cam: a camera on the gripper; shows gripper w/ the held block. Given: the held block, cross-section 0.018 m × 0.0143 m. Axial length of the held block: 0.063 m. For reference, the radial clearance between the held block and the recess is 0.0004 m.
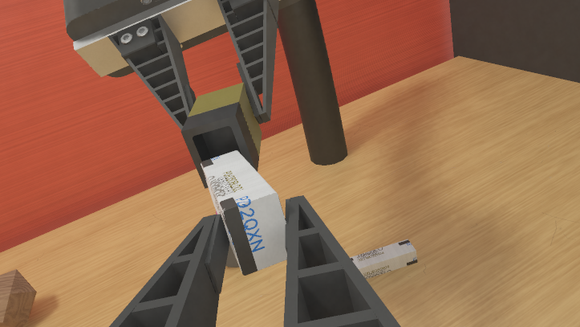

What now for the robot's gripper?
Tilt the held block's rear end 10° left and 19° away from the camera, pivoting on its leading end. Twist it 3° counterclockwise, as seen from its rear end. Shift the held block 4.6 mm left and 7.3 mm towards the camera. Then slide it straight in.
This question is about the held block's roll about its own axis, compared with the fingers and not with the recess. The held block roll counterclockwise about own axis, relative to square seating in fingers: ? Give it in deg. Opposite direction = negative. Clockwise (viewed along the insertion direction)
2
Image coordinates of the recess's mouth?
(219, 153)
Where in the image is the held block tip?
(226, 178)
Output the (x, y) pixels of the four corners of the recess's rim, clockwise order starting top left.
(191, 136), (230, 125), (247, 169), (209, 179)
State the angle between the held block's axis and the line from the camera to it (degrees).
15
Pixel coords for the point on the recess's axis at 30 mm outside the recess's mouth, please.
(208, 194)
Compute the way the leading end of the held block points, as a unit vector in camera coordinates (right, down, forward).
[-0.26, -0.10, 0.96]
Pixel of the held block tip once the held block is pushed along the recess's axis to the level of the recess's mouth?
(227, 172)
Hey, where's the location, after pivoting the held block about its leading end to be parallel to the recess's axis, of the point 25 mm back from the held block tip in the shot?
(217, 216)
